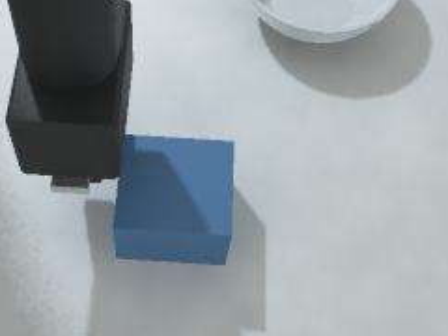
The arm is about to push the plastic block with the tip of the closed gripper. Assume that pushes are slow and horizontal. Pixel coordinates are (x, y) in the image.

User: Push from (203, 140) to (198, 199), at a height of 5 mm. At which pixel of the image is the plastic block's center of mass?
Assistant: (174, 200)

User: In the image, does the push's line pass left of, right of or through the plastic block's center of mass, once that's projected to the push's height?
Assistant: Right of it

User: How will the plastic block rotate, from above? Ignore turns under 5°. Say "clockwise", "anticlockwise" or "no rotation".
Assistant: clockwise
